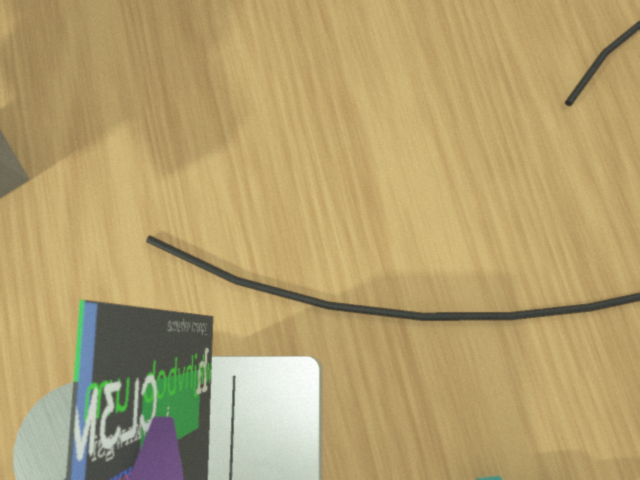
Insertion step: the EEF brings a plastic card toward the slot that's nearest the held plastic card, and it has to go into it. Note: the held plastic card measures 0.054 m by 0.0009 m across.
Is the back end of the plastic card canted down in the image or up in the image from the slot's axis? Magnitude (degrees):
3 deg down
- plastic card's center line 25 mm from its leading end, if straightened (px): (188, 406)
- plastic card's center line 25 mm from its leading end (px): (185, 410)
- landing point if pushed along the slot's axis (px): (235, 391)
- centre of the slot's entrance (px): (231, 445)
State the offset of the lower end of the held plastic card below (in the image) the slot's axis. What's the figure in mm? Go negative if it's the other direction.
-21
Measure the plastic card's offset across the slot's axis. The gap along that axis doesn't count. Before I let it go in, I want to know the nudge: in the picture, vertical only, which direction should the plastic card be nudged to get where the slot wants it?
Down
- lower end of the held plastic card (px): (209, 399)
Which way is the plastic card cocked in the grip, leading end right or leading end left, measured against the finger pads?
right
